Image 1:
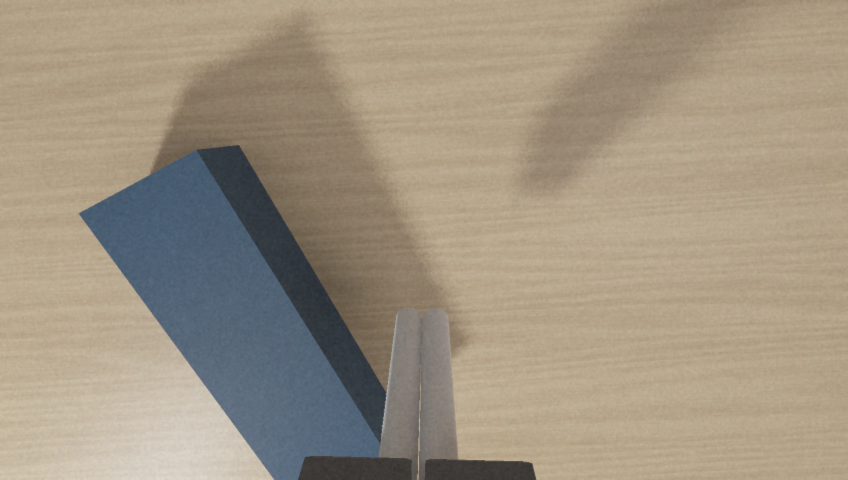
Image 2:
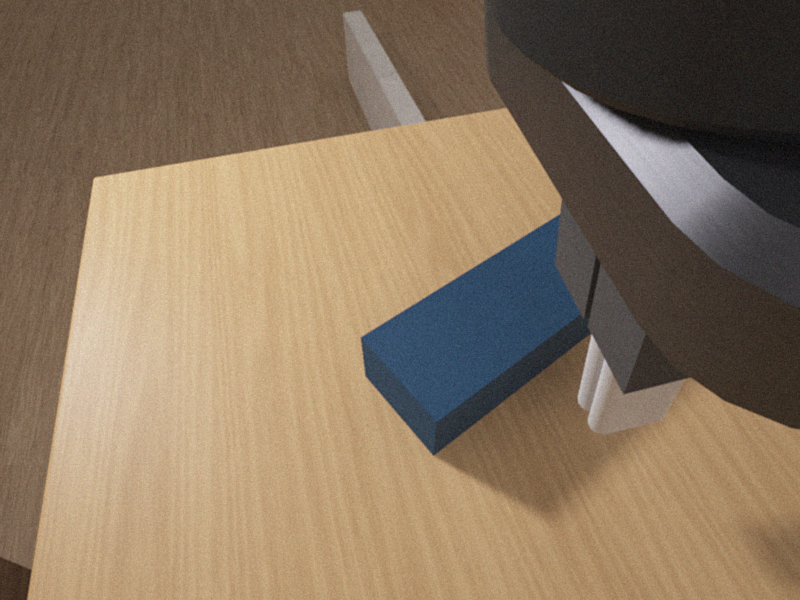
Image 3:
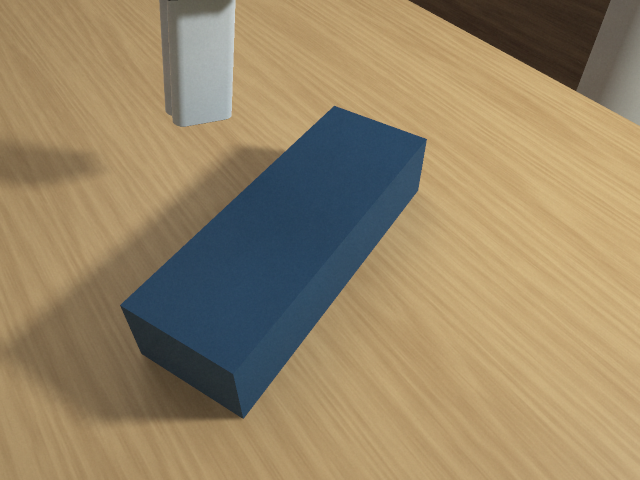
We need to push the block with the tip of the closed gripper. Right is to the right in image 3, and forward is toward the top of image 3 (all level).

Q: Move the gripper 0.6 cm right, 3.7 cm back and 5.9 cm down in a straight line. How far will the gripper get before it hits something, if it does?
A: About 4.2 cm
